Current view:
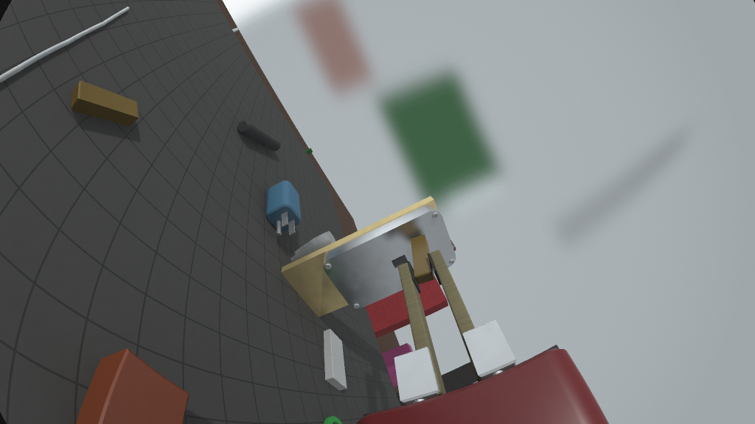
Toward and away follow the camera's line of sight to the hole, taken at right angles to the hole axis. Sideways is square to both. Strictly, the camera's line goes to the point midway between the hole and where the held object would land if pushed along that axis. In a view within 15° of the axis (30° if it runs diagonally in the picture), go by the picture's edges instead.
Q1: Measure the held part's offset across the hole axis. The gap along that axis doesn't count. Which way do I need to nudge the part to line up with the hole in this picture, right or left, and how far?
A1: Left, 23 mm

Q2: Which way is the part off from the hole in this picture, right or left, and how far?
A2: Right, 23 mm

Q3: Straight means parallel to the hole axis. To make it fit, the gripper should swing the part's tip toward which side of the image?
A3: Left

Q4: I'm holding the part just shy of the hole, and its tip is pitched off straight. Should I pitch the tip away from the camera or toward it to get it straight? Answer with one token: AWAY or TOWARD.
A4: AWAY

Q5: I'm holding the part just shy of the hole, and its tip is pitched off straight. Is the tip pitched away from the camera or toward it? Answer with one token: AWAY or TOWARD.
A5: TOWARD

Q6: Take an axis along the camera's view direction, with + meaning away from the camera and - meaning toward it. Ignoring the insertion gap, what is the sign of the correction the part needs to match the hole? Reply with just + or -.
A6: +

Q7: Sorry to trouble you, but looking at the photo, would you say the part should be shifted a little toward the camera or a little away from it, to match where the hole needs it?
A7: away
